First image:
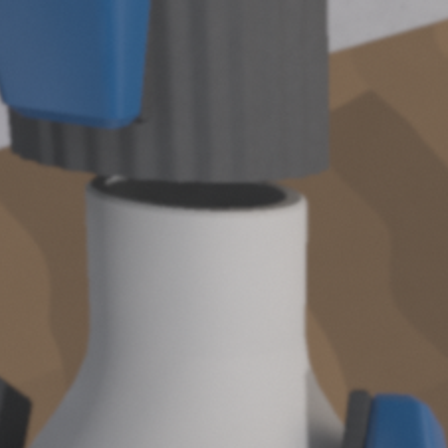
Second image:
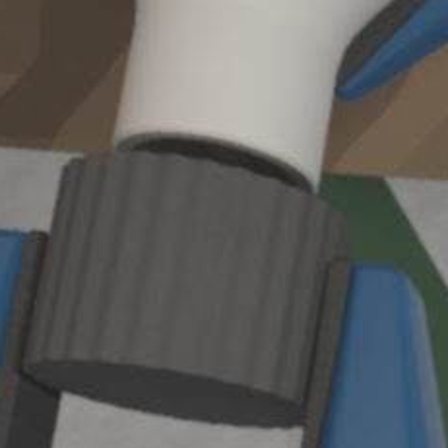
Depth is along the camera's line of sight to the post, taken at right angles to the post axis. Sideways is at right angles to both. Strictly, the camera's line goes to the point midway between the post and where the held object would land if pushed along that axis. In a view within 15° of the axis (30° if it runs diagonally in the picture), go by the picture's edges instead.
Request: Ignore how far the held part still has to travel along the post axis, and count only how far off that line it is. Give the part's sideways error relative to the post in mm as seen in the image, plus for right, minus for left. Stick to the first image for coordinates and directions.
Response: -1.6 mm
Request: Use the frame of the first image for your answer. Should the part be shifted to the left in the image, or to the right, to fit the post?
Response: It should be shifted to the right.
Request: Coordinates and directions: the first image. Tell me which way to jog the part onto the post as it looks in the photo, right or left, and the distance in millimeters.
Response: Right, 1.6 millimeters
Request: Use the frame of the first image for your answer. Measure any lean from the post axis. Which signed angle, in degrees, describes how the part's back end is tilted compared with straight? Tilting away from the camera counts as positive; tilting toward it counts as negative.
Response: +1.7°
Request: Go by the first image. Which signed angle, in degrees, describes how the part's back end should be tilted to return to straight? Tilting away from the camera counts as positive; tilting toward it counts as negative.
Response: -1.7°
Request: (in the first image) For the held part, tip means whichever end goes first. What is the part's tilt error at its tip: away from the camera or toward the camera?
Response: The tip is off by 1.7° toward the camera.
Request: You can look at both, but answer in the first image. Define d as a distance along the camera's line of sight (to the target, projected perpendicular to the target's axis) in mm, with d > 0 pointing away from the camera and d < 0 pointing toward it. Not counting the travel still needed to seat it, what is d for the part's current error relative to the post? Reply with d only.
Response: 1.3
